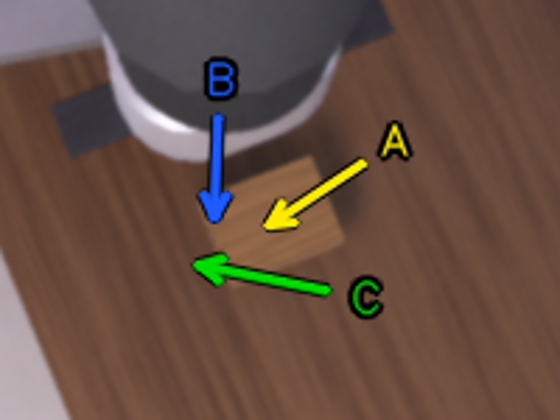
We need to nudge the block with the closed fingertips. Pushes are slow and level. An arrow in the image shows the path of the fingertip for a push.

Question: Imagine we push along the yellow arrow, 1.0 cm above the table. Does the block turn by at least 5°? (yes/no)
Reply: no
